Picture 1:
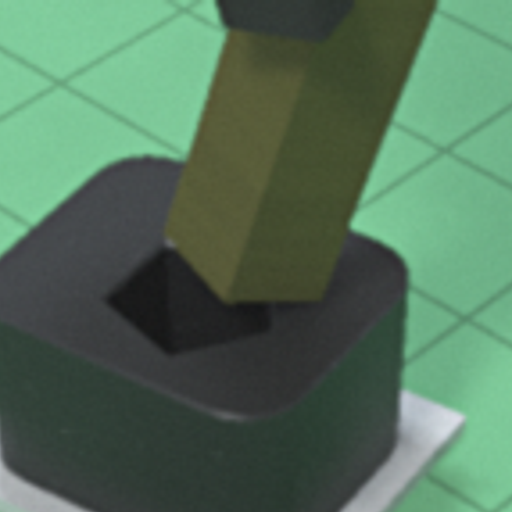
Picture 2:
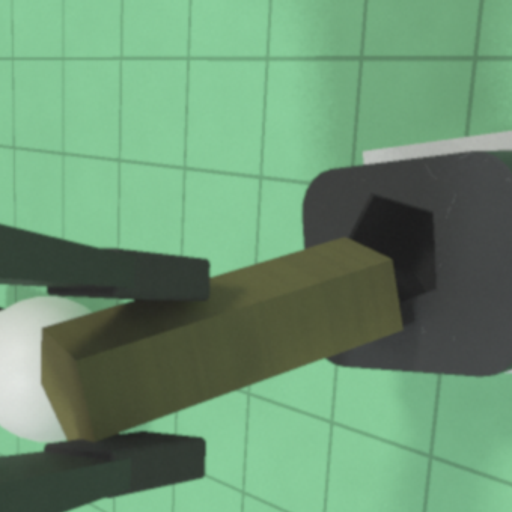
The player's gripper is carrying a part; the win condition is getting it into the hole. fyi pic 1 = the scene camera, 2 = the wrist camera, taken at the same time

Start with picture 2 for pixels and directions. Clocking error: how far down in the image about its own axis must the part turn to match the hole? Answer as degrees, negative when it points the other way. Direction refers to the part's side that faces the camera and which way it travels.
-0.7
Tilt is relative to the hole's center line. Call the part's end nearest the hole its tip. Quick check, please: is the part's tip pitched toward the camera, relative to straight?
Yes
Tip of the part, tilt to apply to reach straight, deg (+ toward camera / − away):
-14.8°
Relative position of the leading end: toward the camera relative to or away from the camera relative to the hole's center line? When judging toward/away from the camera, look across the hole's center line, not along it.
Away
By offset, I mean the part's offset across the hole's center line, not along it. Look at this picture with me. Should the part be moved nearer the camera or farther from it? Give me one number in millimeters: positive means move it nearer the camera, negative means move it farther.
+5 mm
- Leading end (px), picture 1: [249, 251]
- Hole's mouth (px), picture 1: [196, 295]
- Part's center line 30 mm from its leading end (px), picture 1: [312, 75]
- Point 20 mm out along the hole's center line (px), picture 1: [193, 178]
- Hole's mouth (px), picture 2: [390, 253]
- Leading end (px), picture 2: [365, 292]
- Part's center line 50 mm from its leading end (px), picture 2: [167, 358]
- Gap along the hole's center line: 4 mm
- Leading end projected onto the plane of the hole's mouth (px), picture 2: [377, 290]
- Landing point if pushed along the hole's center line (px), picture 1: [249, 275]
